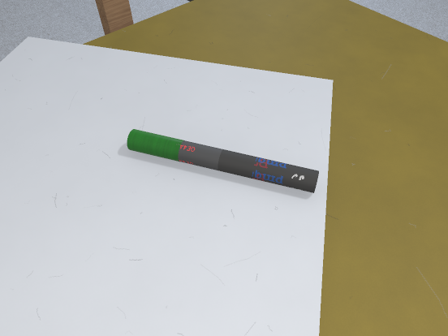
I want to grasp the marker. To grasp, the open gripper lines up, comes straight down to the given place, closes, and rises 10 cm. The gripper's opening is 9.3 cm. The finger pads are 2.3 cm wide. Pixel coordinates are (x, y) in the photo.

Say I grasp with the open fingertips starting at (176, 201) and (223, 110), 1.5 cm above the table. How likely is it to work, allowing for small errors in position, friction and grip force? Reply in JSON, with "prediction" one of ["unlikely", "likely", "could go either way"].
{"prediction": "unlikely"}
